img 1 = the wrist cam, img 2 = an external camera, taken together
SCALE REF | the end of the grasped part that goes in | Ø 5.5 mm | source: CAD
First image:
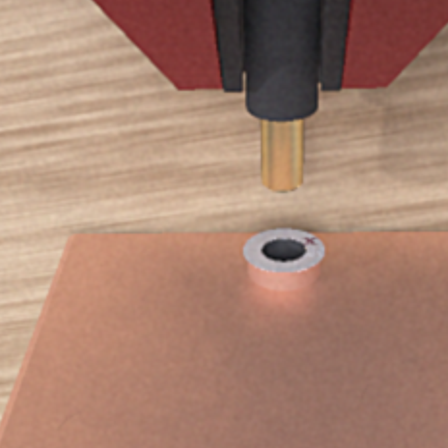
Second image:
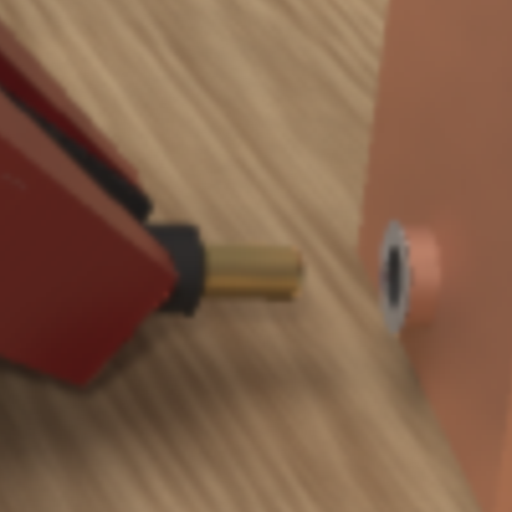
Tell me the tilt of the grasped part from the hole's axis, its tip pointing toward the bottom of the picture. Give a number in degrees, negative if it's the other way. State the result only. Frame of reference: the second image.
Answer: 0.0

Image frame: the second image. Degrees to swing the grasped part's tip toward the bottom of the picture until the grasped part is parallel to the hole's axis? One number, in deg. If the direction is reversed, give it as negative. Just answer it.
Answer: 0.0
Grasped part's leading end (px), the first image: [282, 186]
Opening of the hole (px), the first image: [283, 250]
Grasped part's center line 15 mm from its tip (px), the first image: [282, 75]
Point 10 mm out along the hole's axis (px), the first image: [283, 185]
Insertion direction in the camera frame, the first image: [0.02, 0.81, 0.59]
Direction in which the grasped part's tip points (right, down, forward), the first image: [0.02, 0.81, 0.59]
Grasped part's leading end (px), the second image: [299, 273]
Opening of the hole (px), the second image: [394, 277]
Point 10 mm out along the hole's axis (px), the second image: [298, 273]
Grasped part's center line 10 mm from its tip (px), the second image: [203, 270]
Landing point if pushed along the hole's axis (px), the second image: [395, 276]
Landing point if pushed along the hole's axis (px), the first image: [282, 250]

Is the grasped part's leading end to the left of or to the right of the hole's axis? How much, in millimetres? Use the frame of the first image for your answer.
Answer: 0.2 mm left
